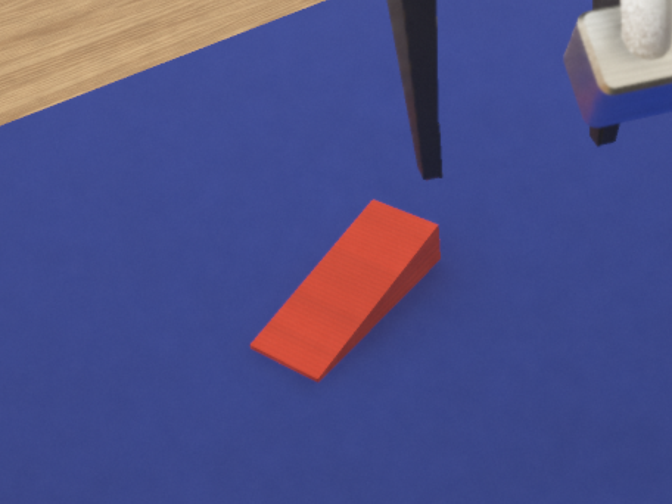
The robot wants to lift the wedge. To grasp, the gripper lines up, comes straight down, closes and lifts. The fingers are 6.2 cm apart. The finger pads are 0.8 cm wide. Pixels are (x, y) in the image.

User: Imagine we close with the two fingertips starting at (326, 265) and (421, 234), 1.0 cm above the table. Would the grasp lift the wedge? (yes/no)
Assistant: no
